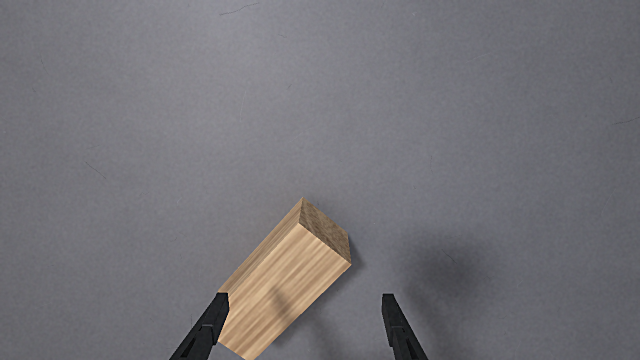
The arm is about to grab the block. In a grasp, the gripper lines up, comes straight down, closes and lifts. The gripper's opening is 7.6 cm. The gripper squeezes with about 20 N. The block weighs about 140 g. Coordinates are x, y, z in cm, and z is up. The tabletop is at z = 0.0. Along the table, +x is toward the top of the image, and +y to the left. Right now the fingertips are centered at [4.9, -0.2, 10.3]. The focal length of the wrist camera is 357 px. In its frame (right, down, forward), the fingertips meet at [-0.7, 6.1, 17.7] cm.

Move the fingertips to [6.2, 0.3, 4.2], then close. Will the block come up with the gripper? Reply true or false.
false
